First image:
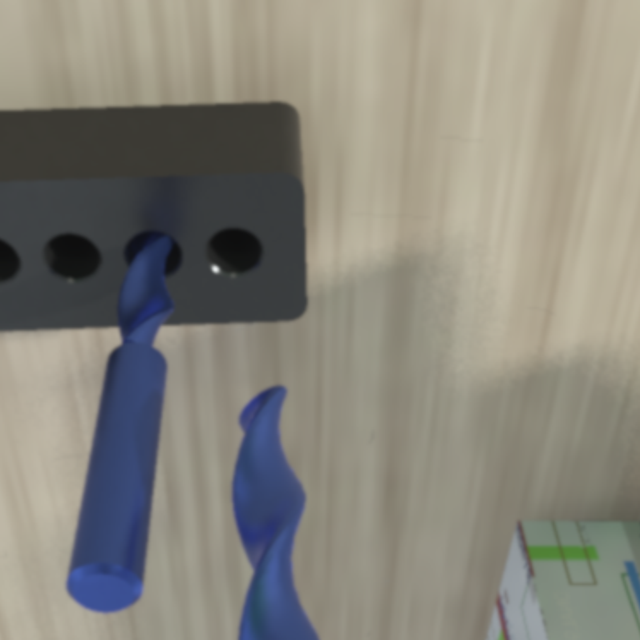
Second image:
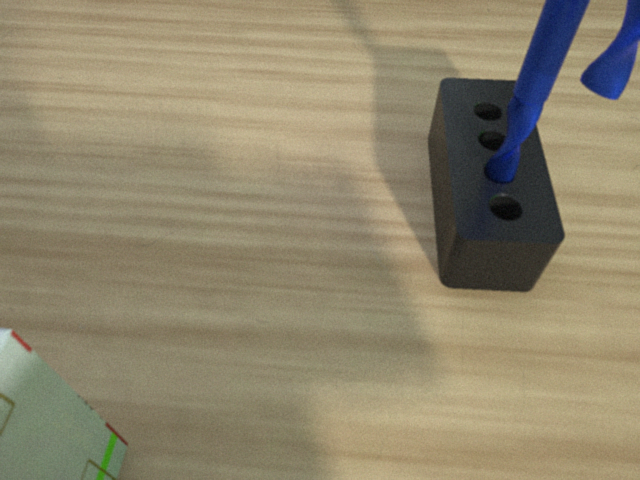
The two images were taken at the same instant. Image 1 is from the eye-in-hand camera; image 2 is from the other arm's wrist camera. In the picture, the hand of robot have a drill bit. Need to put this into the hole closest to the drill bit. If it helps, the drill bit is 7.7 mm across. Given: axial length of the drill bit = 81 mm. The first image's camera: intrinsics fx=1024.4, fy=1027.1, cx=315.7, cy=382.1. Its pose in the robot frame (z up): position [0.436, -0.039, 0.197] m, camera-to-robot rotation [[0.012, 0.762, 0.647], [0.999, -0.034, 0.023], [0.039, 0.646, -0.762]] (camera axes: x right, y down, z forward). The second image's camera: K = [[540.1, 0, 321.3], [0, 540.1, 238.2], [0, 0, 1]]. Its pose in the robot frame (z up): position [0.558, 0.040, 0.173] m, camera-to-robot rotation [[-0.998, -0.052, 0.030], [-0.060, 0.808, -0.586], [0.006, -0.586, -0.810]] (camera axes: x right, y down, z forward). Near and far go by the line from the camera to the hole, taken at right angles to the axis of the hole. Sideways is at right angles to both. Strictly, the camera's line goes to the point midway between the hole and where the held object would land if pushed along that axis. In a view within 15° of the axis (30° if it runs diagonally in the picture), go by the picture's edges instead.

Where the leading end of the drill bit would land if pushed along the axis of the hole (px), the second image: (529, 222)
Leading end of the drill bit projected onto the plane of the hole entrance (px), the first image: (262, 222)
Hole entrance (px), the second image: (506, 207)
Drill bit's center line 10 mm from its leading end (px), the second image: (625, 41)
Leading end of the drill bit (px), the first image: (262, 406)
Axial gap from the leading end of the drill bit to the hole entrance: 39.5 mm
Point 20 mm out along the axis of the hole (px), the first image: (231, 337)
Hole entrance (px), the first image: (234, 252)
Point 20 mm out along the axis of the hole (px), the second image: (532, 148)
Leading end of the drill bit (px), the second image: (599, 88)
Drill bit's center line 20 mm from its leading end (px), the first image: (272, 541)

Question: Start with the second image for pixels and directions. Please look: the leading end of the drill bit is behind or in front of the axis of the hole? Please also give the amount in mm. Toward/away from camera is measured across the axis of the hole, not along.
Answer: 1.6 mm in front

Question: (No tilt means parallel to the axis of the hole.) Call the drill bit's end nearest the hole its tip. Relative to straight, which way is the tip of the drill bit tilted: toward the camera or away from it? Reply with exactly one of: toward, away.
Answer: away

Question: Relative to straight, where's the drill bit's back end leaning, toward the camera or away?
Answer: It's leaning toward the camera.
